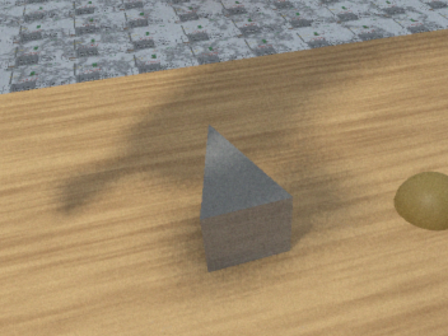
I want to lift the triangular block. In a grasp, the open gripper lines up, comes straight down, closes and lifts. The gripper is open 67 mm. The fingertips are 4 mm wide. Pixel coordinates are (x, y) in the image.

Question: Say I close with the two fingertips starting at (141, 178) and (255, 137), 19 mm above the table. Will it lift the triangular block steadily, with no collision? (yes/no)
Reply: yes
